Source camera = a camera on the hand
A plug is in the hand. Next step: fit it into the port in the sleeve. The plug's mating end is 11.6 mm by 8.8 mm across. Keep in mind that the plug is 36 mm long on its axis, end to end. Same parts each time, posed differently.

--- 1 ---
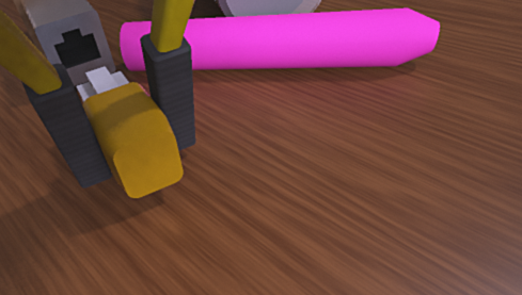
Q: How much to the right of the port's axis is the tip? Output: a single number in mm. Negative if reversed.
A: 0.0
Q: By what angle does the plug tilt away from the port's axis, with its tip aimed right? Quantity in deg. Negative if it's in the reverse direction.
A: 0.0
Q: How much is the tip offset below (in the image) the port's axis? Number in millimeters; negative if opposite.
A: 0.0
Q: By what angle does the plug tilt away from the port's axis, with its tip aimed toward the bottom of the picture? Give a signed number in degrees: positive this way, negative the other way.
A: 0.0
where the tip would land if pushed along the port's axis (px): [78, 51]

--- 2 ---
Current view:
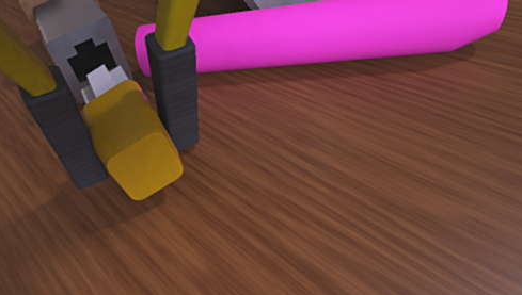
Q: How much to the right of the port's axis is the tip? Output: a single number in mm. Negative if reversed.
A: 0.1
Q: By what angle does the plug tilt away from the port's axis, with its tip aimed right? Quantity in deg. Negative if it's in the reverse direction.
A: 1.7
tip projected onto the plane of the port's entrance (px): [93, 62]

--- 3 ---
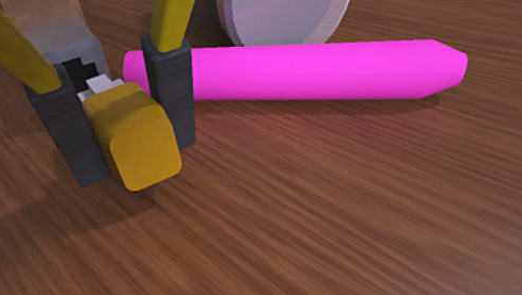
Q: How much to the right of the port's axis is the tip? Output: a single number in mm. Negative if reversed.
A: 3.4
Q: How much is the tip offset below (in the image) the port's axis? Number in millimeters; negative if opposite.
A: 0.0
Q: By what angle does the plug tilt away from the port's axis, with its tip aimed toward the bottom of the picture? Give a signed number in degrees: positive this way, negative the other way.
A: 4.2
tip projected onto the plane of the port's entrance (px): [90, 78]

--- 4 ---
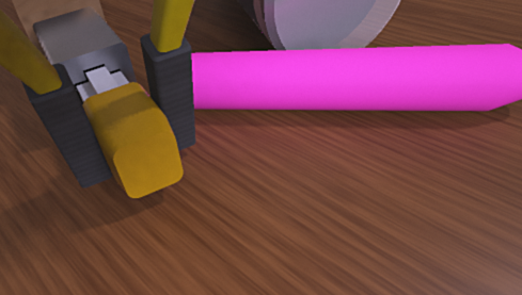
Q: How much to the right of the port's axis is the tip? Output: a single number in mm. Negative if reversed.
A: 0.2
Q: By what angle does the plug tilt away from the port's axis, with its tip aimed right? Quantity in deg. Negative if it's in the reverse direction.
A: 0.0
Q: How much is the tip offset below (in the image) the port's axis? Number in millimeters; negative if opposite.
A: 0.2
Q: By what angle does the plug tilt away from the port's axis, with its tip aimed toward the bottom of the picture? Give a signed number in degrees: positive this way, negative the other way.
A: 0.0
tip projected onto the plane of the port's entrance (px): [103, 90]

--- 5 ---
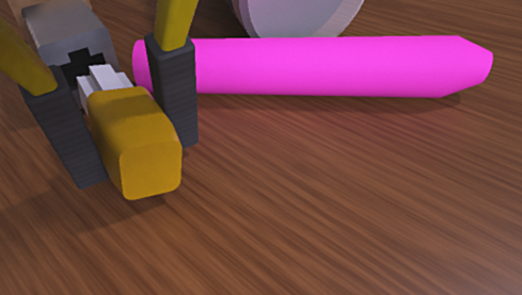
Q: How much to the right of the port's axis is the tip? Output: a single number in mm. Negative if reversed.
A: 1.5
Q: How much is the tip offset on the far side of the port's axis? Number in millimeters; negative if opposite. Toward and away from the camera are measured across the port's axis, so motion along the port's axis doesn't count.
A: -0.2
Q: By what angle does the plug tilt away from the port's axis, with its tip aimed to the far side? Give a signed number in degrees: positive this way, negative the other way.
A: -2.1
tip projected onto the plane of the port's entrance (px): [90, 68]

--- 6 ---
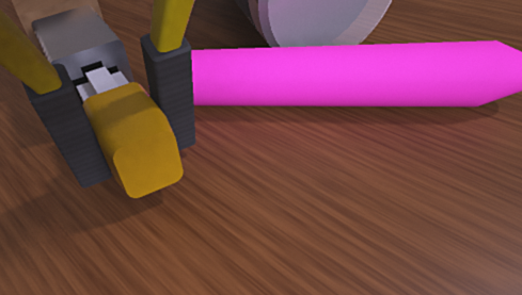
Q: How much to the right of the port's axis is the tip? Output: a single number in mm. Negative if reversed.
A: 0.2
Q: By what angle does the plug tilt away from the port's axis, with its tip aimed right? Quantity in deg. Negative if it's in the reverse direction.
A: 0.0
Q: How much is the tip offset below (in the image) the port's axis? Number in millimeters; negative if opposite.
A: 0.1
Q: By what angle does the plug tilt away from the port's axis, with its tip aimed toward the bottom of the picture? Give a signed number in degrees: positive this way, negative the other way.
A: 0.2
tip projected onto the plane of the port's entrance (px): [100, 86]

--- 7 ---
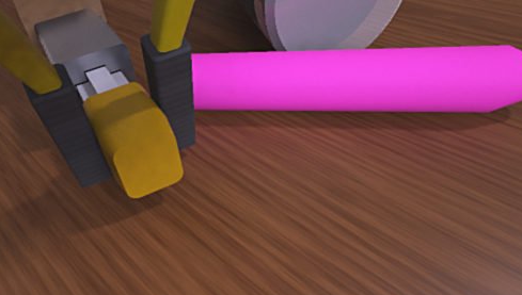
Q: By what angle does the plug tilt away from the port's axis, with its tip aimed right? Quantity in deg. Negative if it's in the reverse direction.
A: -0.2
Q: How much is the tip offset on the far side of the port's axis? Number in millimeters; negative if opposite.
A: 0.0
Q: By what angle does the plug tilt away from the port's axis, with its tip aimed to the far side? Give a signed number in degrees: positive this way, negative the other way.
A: -0.1
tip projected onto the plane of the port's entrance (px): [102, 90]

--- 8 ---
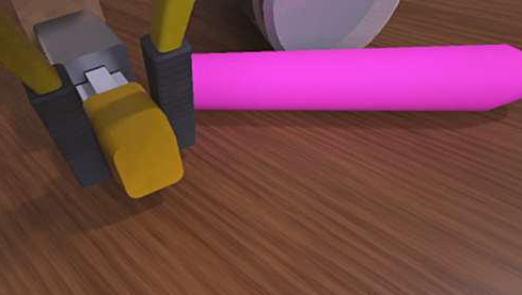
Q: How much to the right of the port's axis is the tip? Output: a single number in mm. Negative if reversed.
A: 0.0
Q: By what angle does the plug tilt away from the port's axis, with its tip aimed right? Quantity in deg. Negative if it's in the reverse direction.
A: -0.2
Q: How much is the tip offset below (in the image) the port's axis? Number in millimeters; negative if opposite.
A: -0.1
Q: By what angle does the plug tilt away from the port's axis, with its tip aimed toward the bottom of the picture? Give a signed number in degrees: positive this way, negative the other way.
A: 0.1
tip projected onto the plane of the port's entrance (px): [102, 90]
